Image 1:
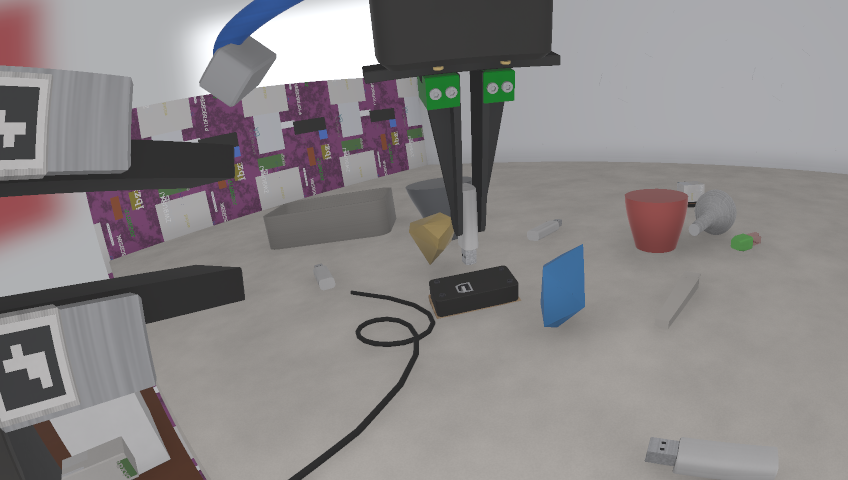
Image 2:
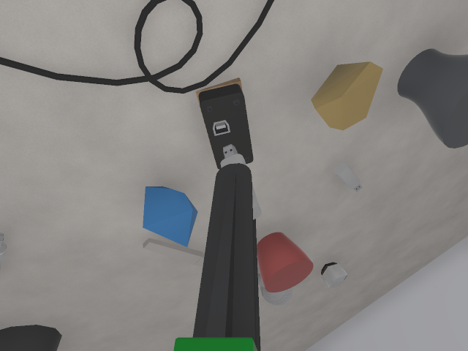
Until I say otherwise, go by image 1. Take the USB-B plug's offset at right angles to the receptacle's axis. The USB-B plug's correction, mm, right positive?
-4.6 mm
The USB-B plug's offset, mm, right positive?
4.6 mm
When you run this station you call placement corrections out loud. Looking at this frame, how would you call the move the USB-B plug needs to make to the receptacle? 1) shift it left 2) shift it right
1
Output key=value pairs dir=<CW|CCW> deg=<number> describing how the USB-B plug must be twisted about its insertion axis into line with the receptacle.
dir=CW deg=12
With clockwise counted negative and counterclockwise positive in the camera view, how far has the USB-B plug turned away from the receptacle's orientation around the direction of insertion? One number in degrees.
+12°
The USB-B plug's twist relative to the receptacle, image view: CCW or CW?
CCW
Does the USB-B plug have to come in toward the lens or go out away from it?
in
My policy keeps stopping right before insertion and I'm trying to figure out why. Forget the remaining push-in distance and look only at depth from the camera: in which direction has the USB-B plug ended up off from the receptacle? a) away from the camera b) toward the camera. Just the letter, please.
a
